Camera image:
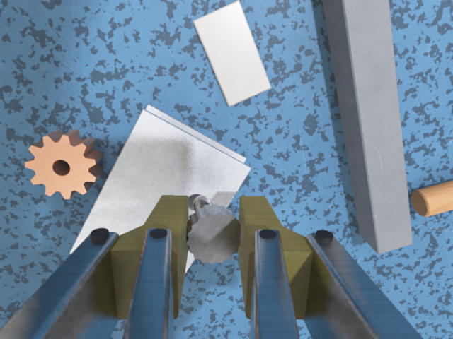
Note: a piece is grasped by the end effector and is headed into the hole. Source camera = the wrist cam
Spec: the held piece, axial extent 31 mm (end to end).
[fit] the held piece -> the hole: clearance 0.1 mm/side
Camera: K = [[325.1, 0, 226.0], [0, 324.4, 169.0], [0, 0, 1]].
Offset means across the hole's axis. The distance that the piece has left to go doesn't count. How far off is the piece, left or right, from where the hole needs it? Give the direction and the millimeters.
2.7 mm right
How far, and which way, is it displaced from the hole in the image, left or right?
2.7 mm right
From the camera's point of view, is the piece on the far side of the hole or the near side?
The near side
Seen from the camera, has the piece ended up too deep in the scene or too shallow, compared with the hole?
Too shallow
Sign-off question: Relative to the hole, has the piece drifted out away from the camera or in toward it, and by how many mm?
In toward the camera, 4.1 mm
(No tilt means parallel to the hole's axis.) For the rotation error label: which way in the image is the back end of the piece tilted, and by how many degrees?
Right, 7°
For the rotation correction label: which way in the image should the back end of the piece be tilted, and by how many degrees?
Left, 7°
